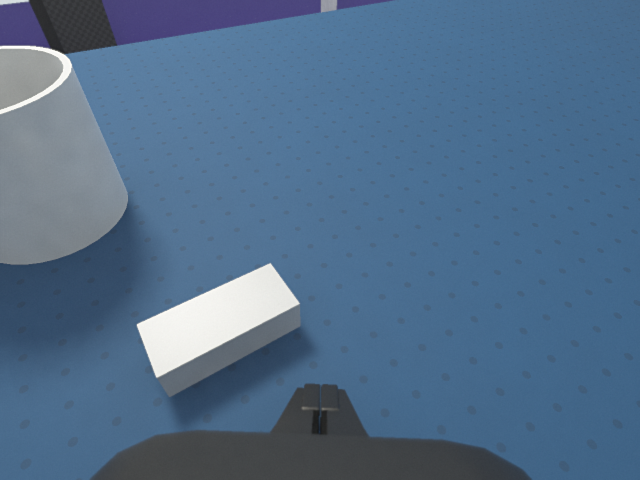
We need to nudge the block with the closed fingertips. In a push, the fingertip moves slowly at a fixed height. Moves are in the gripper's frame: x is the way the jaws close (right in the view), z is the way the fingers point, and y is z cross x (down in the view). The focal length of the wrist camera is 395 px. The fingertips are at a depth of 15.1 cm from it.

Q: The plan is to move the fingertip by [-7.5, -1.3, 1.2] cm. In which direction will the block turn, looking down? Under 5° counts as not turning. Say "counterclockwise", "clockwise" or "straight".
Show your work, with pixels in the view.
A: The push goes from [320, 402] to [142, 352].
In the view, it goes mostly left.
The center of mass is at [223, 325].
The push's line passes below the center of mass.
Pushing left, below the center of mass, turns it clockwise.
Answer: clockwise
